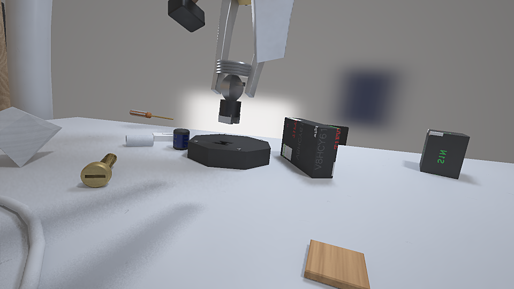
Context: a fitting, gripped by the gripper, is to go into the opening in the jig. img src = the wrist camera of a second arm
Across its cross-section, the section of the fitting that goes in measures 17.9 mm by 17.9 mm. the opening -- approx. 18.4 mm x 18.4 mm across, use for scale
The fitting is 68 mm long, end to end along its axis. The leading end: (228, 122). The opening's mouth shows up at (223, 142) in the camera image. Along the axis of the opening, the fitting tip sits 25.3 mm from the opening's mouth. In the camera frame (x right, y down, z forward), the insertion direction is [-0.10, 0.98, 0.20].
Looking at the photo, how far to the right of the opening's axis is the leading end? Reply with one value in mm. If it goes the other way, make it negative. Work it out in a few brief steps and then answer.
Leading end at (228, 122), opening at (223, 142)
Gap along the axis ≈ 25.3 mm
Pushed straight in, it lands at (227, 143)
Its miss has a component of 4.0 px to the right
Scale that way ≈ 0.84 px/mm
Offset = 4.0 / 0.84 = 4.8 mm
So: +4.8
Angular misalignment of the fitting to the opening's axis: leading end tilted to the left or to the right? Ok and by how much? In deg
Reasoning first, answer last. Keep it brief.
Leading end at (228, 122)
50 mm back along its center line: (233, 79)
If it were straight, that would be at (232, 79)
The difference has a component of 1.2 px to the right
At about 0.89 px/mm, that's 1.2 / 0.89 = 1.3 mm
Its upper end leans asin(1.3 / 50) = 1° that way, so its leading end points to the left
So: left, 1°
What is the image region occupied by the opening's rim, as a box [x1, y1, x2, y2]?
[213, 140, 232, 145]
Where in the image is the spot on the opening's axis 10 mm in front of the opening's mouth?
(223, 134)
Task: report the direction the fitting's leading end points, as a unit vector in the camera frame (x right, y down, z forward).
[-0.13, 0.97, 0.22]
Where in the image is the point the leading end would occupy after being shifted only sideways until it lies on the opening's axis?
(224, 122)
